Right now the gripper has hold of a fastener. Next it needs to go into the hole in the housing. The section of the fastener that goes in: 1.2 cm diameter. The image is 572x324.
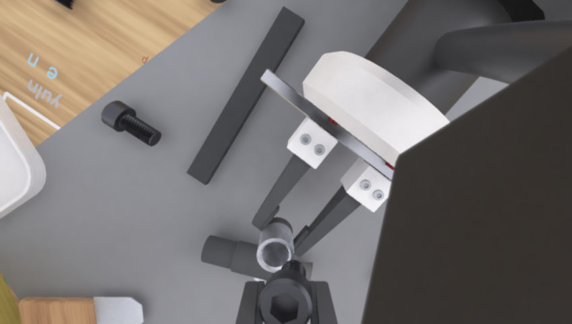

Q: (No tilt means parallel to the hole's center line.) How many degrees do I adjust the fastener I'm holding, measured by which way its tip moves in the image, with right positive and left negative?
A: -7°
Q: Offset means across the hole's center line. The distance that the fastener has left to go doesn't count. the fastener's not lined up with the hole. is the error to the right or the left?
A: to the right
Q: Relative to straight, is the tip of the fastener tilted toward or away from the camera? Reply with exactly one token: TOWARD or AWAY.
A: AWAY
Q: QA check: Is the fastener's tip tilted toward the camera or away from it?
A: The tip is tilted 14° away from the camera.
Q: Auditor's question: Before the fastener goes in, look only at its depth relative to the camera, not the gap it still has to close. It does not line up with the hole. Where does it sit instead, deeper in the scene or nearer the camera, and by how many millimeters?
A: Deeper in the scene, 7 mm
